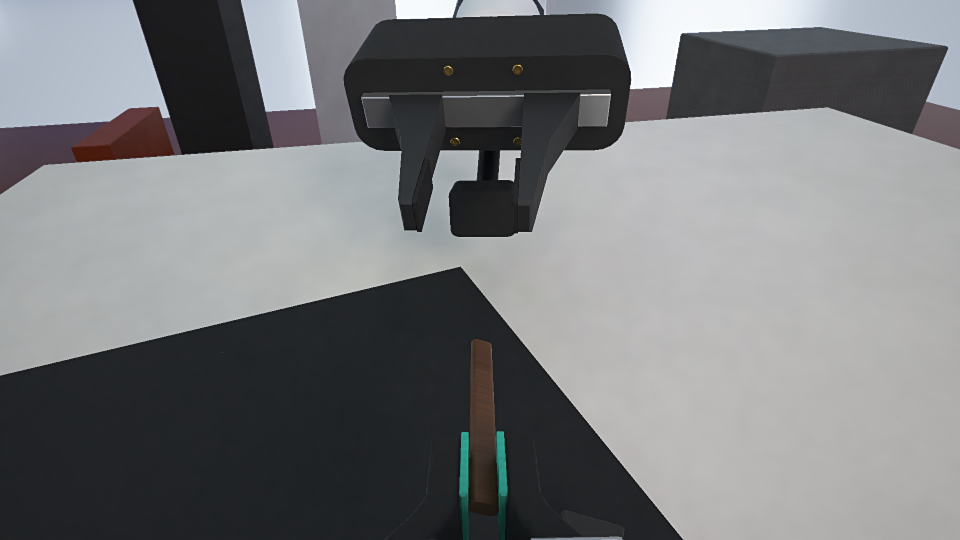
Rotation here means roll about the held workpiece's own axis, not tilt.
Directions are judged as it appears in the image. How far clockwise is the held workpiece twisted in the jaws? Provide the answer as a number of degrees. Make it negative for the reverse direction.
19.0
